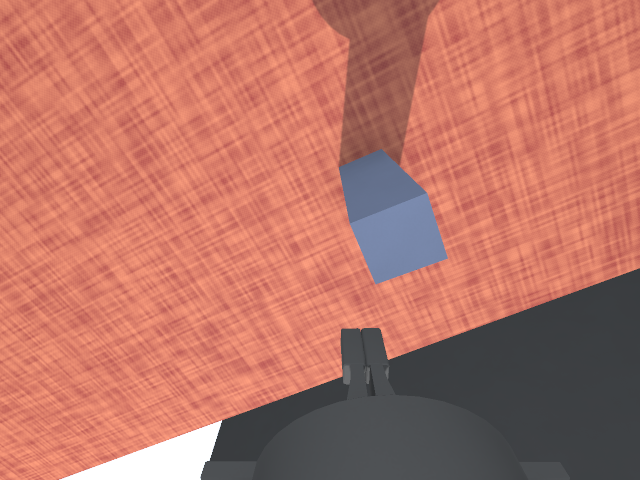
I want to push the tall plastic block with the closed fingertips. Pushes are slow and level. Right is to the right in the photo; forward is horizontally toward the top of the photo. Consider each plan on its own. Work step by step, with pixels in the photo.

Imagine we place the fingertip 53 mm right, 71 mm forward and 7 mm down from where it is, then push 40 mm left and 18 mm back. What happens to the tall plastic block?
Center of mass: (379, 201)
Path: (482, 202) to (390, 237)
The push is 118 mm up, and the edge of the base is 18 mm past the center of mass.
Tipping takes table friction over about 0.2, and most tables have more.
Answer: It starts to tip over.

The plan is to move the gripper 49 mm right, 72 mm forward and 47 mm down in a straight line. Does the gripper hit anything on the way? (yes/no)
Path of the gripper's tip: (360, 337) to (446, 179)
Height above the table: 125 mm to 79 mm
After 38 mm, a finger hits the tall plastic block at (379, 263).
Answer: yes

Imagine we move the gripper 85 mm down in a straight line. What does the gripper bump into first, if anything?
Path of the gripper's tip: (360, 337) to (349, 262)
Height above the table: 125 mm to 40 mm
After 73 mm, the body of the gripper hits the tall plastic block at (392, 271).
Answer: The tall plastic block
